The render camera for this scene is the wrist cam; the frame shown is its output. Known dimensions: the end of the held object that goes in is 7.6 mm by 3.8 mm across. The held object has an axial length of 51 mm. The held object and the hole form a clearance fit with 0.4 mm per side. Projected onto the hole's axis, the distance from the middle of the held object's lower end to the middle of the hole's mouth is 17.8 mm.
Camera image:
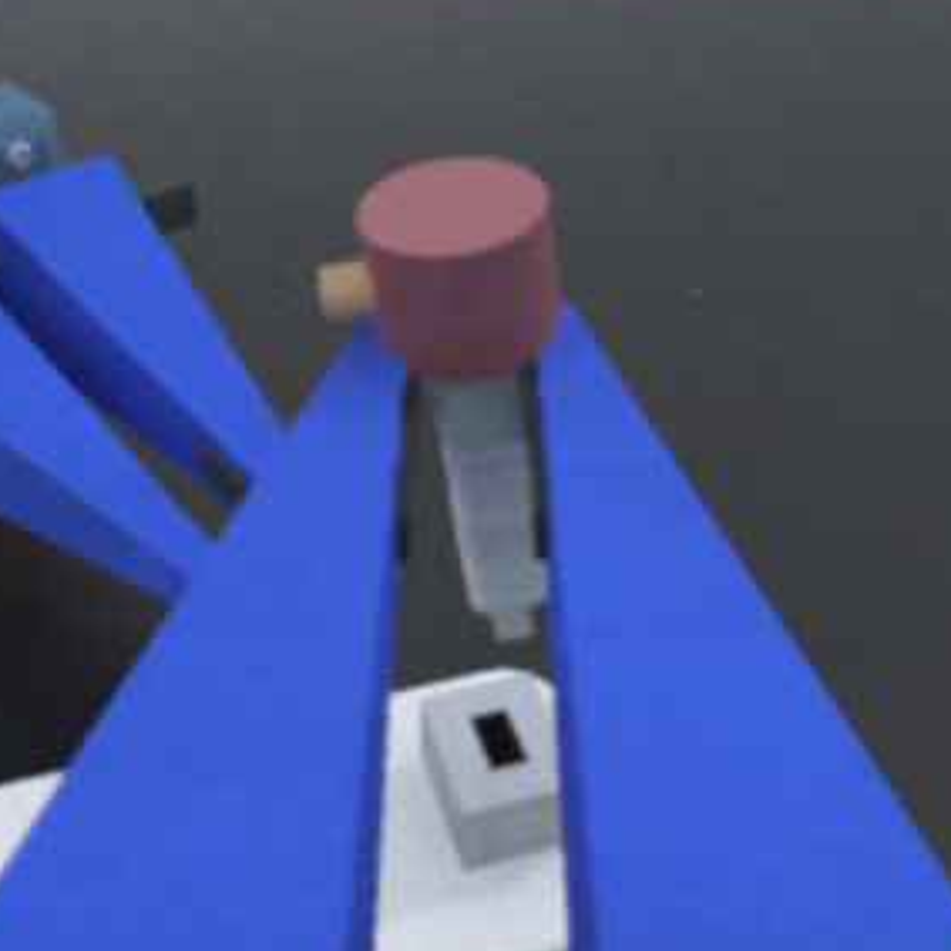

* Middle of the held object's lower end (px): x=510, y=614
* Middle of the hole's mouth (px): x=498, y=739
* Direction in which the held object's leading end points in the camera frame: [0.12, 0.87, 0.48]
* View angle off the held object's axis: 46 degrees
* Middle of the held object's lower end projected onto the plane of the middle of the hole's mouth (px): x=508, y=732
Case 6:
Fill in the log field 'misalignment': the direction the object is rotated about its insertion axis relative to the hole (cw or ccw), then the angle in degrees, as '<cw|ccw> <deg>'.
cw 10
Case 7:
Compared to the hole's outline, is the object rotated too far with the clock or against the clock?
with
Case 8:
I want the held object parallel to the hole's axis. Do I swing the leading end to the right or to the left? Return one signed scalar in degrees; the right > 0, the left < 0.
-7
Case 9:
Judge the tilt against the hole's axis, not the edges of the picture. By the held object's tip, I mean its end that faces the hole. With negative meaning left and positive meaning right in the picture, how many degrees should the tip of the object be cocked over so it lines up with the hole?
-7°
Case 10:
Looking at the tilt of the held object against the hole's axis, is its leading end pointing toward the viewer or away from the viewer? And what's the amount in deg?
Away, 2 degrees
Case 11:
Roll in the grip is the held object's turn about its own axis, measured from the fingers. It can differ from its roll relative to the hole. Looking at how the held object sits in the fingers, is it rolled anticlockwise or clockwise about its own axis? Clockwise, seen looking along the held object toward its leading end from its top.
Anticlockwise
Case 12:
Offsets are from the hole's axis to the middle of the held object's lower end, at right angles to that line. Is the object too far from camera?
Yes
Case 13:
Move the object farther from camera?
No
